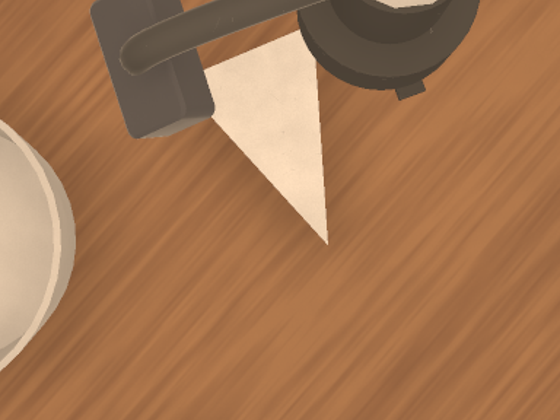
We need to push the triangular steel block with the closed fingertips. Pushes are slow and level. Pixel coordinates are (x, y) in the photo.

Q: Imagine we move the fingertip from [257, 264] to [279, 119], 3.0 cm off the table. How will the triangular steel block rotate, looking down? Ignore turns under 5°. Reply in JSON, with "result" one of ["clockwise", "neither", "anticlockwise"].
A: {"result": "anticlockwise"}
